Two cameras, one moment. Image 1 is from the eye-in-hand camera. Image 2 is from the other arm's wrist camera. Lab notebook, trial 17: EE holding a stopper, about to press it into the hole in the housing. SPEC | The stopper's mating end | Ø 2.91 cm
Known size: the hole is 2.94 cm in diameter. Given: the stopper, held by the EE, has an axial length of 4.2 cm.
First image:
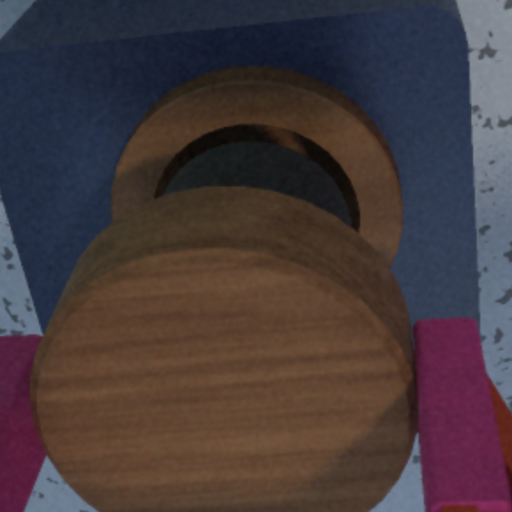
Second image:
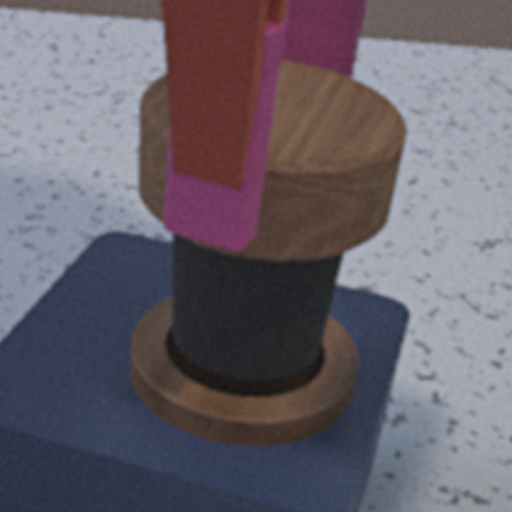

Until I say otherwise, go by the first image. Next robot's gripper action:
It's lined up and straight, so guide it straight in.

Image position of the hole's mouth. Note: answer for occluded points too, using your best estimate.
(256, 220)

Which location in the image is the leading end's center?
(254, 230)

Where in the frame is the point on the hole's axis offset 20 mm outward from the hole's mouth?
(243, 294)

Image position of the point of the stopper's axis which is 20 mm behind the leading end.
(241, 307)

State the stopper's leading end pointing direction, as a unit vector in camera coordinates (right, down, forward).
[0.04, -0.51, 0.86]

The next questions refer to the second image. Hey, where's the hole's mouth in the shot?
(245, 346)

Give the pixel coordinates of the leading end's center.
(247, 333)

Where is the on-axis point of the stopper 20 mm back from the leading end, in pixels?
(259, 235)

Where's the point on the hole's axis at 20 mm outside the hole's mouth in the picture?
(257, 250)

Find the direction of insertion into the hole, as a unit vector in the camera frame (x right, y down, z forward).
[-0.09, 0.76, 0.64]

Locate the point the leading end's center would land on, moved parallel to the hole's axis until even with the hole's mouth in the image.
(245, 346)

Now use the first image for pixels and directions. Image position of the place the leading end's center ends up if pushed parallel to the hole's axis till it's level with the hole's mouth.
(256, 220)
